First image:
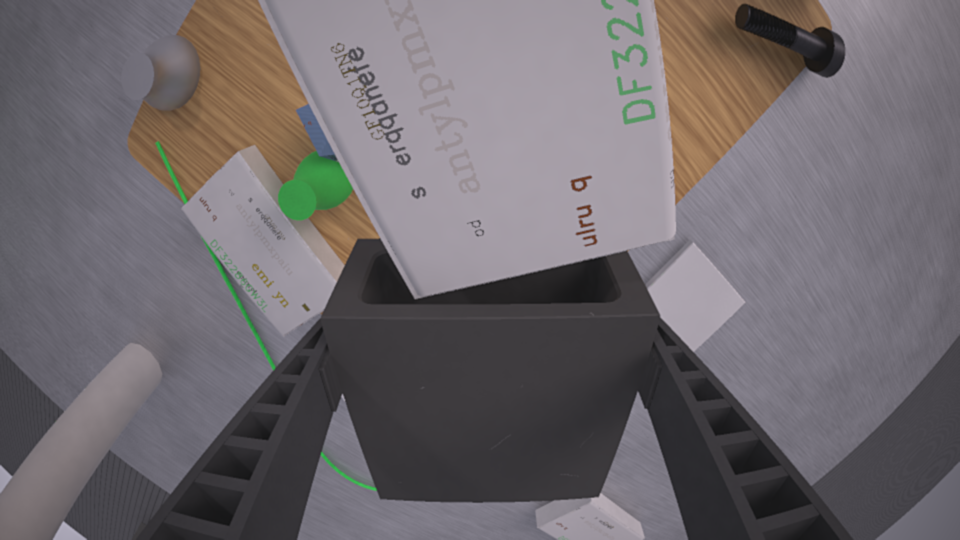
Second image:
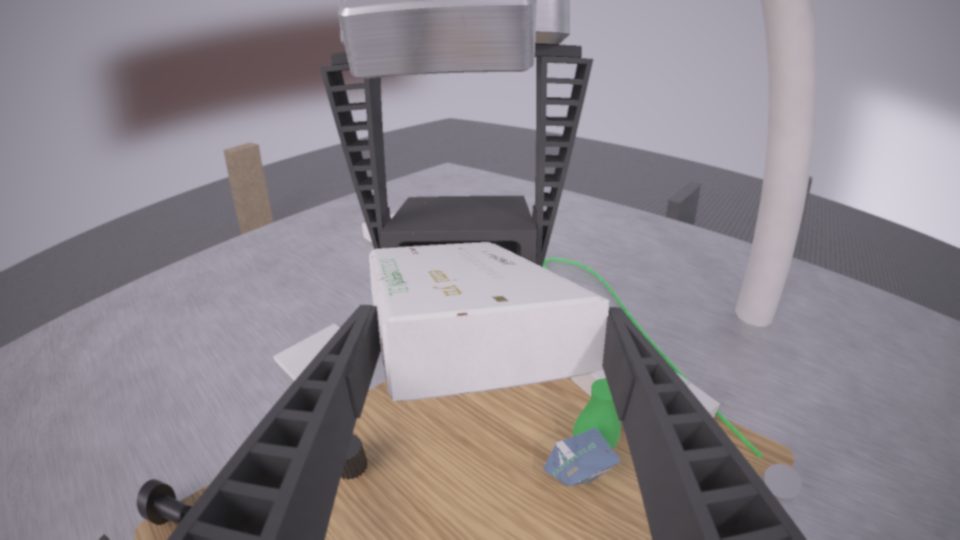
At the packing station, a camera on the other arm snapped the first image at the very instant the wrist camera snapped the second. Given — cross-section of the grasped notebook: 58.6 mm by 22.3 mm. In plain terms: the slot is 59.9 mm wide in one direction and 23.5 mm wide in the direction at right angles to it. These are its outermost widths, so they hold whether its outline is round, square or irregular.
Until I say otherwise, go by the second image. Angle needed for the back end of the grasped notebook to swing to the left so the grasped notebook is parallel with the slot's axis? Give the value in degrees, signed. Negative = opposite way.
14
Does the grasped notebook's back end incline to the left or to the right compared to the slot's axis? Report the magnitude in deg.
14° right
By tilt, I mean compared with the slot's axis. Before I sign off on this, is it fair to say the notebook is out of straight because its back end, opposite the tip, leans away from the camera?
No
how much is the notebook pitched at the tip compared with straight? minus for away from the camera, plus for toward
-13°
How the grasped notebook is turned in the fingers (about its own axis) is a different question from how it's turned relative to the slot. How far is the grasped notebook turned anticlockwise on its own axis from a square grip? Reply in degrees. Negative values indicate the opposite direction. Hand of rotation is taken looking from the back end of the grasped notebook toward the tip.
1
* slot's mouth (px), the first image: [489, 273]
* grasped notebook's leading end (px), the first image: [539, 239]
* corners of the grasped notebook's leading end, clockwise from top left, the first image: [425, 241], [648, 187], [676, 238], [417, 298]
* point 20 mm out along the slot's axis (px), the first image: [489, 196]
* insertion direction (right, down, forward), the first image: [0.01, 0.84, 0.54]
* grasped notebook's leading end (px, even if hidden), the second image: [433, 268]
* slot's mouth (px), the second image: [459, 265]
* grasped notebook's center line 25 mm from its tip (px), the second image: [443, 280]
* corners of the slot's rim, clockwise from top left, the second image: [396, 242], [521, 241], [520, 286], [400, 287]
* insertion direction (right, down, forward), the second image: [0.02, -0.36, 0.93]
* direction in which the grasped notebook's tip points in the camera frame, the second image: [-0.27, -0.20, 0.94]
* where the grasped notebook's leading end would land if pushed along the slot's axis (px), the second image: [435, 261]
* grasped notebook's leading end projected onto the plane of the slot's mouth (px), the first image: [537, 277]
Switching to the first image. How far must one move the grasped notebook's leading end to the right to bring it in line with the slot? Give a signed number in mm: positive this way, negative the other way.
-11.5
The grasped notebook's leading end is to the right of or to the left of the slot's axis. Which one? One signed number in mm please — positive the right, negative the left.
11.5
